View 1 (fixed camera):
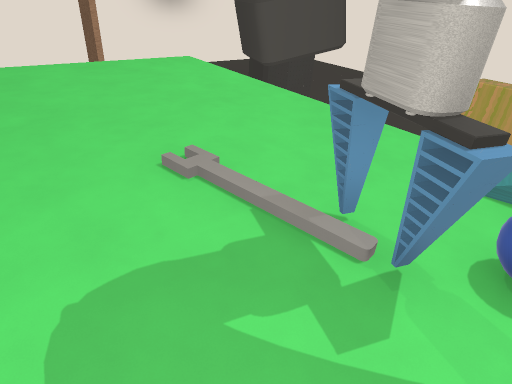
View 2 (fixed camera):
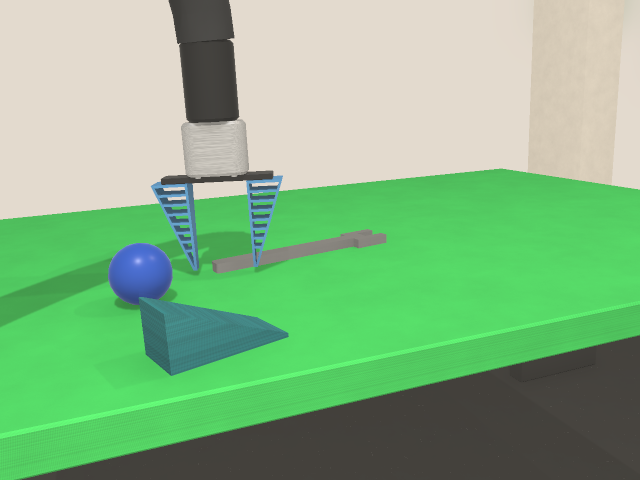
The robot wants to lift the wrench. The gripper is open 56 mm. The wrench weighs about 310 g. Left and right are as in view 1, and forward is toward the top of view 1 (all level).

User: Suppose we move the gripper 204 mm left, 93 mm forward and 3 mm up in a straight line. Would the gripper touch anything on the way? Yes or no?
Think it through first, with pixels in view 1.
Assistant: Path of the gripper's tip: (370, 235) to (117, 158)
Height above the table: 7 mm to 10 mm
After 18 mm, a finger hits the wrench at (368, 249).
Answer: Yes
